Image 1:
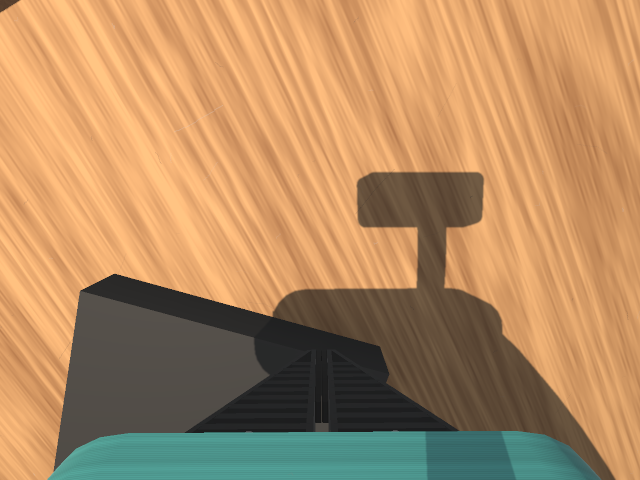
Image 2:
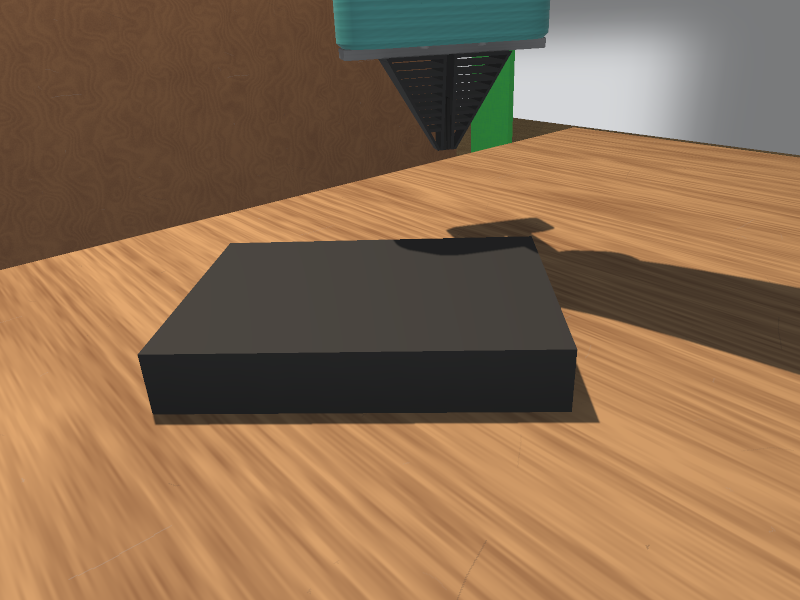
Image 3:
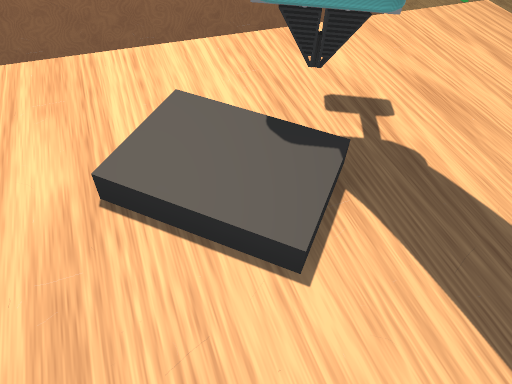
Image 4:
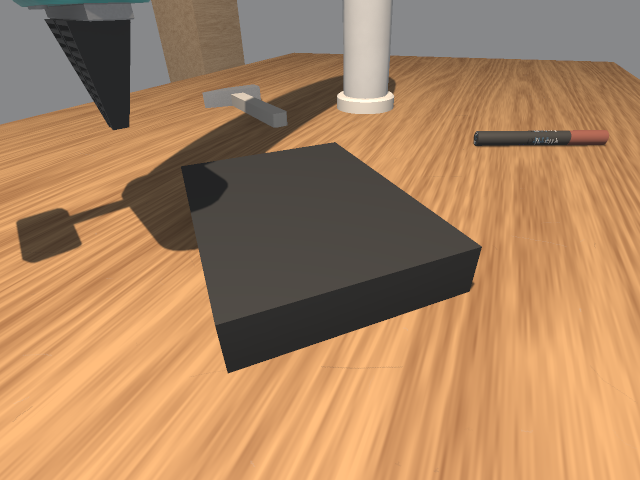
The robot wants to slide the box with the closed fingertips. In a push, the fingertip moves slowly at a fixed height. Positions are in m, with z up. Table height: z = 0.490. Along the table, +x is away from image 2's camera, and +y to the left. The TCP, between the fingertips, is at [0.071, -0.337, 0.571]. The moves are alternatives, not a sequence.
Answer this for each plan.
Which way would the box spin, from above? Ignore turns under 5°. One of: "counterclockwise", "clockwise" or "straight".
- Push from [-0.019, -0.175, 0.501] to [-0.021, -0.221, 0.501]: straight
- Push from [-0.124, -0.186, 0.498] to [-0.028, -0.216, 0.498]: clockwise
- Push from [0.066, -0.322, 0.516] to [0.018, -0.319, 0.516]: clockwise
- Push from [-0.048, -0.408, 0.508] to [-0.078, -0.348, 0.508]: clockwise
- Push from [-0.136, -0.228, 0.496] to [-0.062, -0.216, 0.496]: clockwise
